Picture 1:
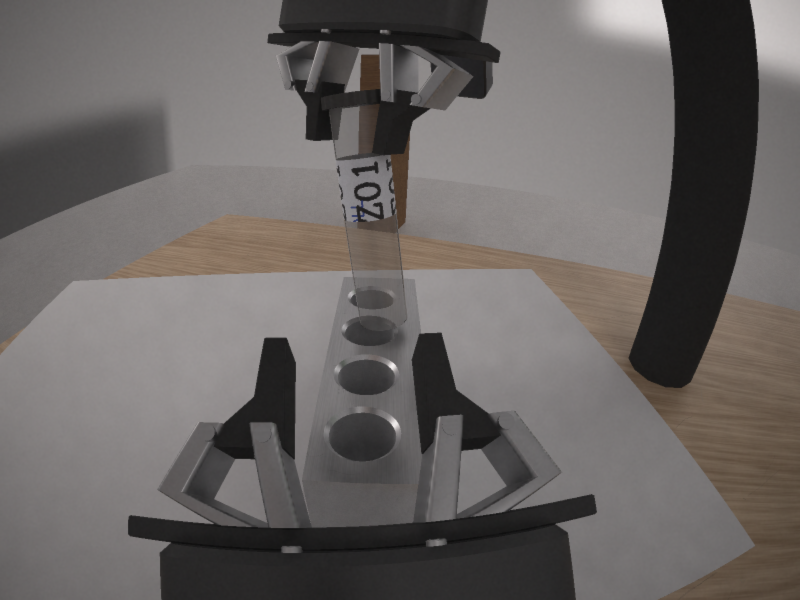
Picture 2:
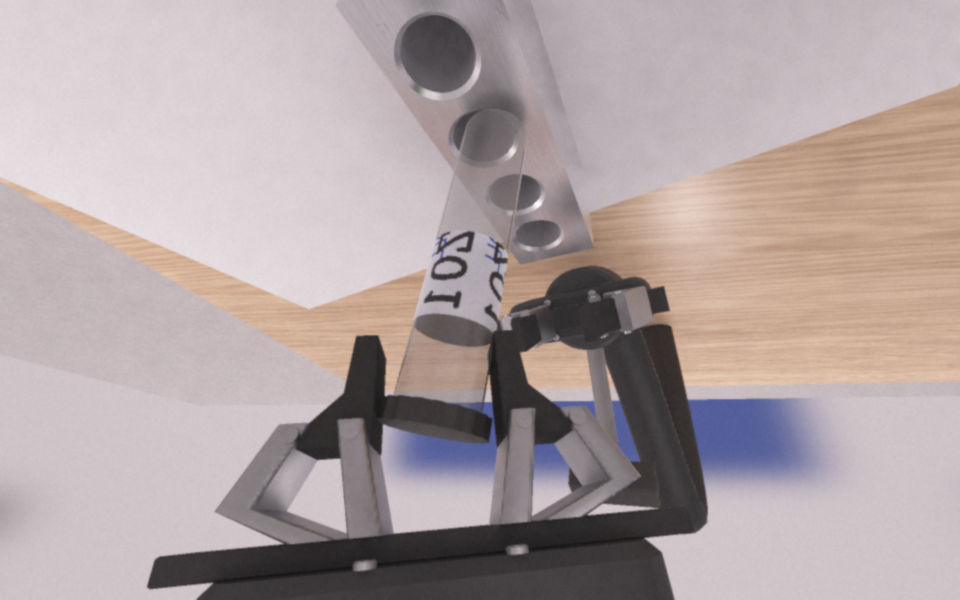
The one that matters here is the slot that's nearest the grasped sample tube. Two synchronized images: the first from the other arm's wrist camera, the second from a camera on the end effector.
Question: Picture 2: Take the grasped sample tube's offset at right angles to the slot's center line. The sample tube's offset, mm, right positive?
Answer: 6 mm

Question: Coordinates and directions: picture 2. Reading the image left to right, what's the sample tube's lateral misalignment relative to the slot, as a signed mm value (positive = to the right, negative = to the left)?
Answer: +6 mm

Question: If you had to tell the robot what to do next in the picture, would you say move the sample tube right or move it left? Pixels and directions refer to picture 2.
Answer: I'd say move it left.

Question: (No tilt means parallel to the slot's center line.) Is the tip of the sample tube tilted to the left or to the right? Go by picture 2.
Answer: The tip is tilted to the right.

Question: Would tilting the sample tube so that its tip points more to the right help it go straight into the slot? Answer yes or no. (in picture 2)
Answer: no

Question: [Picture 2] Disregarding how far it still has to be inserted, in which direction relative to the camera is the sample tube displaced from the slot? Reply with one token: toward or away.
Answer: toward

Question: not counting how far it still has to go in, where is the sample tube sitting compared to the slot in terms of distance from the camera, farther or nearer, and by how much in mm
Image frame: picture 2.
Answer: nearer, 7 mm

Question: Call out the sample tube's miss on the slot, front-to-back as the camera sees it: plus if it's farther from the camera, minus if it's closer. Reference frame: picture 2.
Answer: -7 mm
